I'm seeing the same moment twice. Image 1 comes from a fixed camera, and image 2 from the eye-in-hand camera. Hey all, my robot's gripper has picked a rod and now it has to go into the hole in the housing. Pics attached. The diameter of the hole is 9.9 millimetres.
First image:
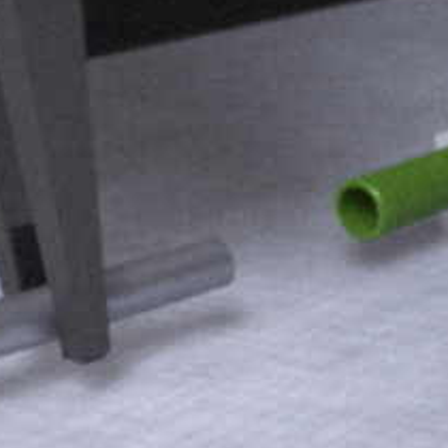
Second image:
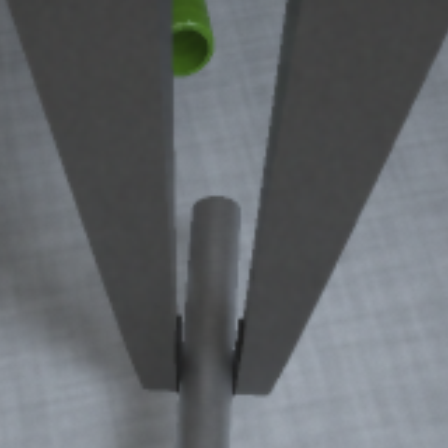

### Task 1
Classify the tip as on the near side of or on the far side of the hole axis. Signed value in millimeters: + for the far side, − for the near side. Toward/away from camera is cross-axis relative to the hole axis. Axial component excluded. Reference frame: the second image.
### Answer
0
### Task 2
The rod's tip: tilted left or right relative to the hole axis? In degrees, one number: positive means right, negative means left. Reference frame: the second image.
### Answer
12
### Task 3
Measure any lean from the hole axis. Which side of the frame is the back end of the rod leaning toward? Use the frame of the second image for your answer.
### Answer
Left
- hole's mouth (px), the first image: (358, 210)
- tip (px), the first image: (219, 261)
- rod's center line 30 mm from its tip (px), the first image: (61, 309)
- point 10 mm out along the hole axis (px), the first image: (324, 223)
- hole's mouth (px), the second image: (183, 52)
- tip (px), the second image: (216, 211)
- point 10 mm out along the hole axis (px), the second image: (191, 91)
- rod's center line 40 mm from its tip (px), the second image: (204, 417)
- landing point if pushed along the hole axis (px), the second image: (184, 51)
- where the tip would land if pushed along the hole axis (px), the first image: (359, 210)
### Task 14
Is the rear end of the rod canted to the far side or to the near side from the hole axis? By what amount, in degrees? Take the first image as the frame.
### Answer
far side, 12°
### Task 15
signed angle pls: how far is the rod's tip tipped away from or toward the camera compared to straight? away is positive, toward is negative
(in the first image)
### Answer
-12°
